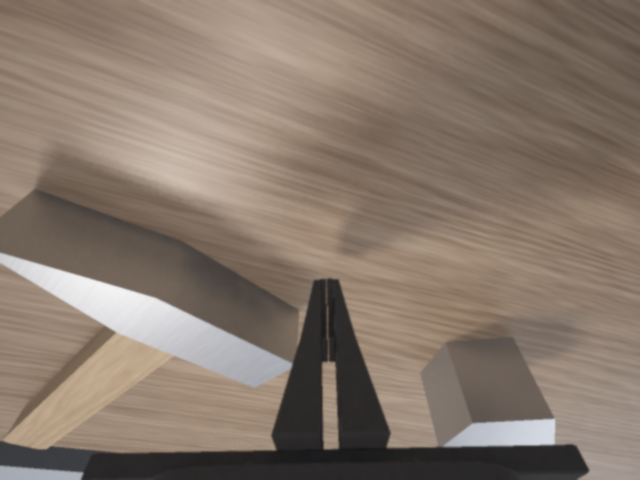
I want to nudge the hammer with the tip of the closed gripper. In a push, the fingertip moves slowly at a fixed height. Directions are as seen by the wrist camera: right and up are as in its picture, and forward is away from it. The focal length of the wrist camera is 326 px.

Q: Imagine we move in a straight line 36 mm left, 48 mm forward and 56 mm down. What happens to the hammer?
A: It slides, and turns clockwise by about 35° (seen from above).

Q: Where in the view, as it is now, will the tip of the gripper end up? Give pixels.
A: (260, 377)

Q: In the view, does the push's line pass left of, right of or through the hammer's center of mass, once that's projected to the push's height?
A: Right of it

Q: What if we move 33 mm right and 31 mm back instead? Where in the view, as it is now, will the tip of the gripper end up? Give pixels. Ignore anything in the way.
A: (435, 306)

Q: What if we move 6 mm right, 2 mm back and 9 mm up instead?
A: (340, 267)

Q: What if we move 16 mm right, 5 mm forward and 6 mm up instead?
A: (363, 274)

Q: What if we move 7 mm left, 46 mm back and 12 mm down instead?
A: (302, 362)

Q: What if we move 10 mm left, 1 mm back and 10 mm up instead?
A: (301, 266)
